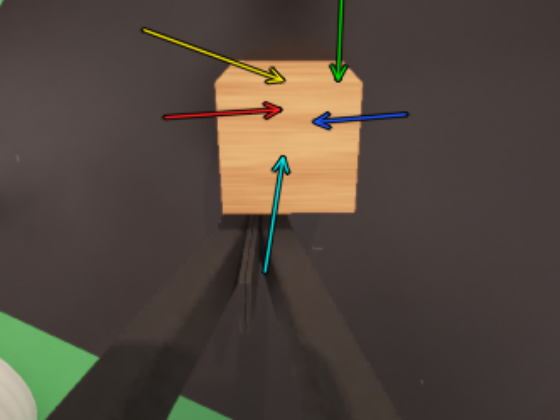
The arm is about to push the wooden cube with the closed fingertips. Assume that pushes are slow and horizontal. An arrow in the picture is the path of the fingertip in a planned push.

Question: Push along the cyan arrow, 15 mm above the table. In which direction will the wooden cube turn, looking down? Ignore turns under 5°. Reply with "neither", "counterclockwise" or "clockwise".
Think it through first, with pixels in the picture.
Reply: The push goes from (265, 272) to (283, 157).
In the picture, it goes mostly up.
The center of mass is at (288, 129).
The push's line passes through the center of mass.
Pushing up, through the center of mass, slides it with almost no turn.
Answer: neither
